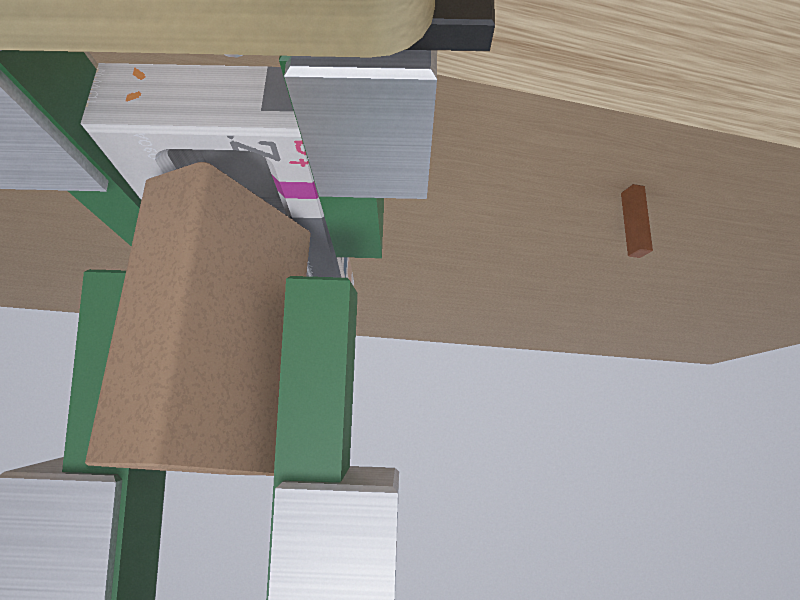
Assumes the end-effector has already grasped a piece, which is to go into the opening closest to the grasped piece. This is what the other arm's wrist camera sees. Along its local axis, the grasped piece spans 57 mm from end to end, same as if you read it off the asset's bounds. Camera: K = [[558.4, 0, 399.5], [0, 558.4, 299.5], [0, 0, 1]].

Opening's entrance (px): [236, 205]
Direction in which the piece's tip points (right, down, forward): [0.04, -0.94, 0.33]
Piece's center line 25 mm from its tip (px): [219, 313]
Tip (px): [235, 208]
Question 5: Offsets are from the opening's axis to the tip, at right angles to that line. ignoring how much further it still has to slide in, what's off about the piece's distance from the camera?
it's too close
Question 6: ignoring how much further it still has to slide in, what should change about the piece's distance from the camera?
make it farther
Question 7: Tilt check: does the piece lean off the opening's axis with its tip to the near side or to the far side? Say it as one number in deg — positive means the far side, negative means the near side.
-2.6
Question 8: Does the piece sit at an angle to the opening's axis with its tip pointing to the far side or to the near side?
Near side
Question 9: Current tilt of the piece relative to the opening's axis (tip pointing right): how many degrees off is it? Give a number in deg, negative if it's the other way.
-0.4
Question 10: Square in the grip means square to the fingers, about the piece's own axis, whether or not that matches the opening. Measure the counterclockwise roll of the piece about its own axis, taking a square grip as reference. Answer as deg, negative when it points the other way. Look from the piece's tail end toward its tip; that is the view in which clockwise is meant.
+27.7
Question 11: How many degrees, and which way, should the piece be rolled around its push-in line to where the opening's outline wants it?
27.7° clockwise.
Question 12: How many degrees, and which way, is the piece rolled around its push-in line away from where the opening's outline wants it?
27.7° counterclockwise.
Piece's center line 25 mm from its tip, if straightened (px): [218, 312]
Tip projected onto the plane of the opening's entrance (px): [237, 195]
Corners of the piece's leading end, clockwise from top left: [141, 179], [204, 158], [314, 233], [257, 245]
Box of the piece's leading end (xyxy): [141, 158, 314, 245]
